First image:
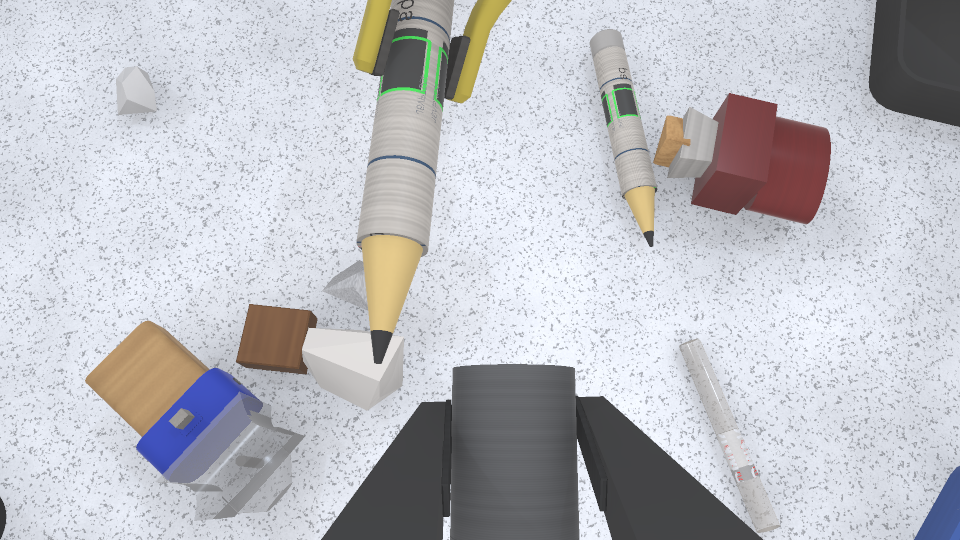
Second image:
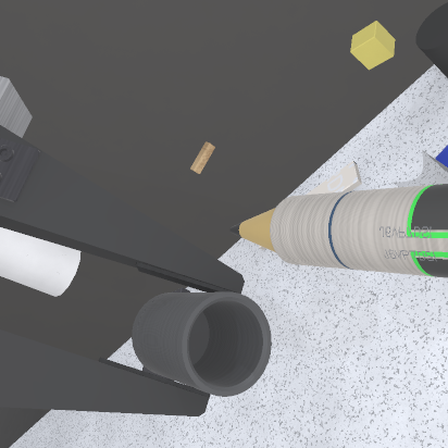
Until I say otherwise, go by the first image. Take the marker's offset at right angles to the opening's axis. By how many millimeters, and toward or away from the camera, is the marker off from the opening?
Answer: 8.7 mm toward the camera.

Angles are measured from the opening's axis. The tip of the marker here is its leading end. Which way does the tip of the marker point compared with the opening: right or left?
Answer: Left

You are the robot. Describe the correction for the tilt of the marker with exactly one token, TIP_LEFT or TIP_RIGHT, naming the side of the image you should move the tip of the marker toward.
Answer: TIP_RIGHT

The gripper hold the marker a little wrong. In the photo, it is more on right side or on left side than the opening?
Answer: Left side

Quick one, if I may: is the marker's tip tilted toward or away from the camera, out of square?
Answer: Toward

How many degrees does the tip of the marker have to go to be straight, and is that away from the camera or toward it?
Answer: 7.0°, away from the camera

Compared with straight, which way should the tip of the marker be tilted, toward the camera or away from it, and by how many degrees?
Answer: Away from the camera, 7.0°
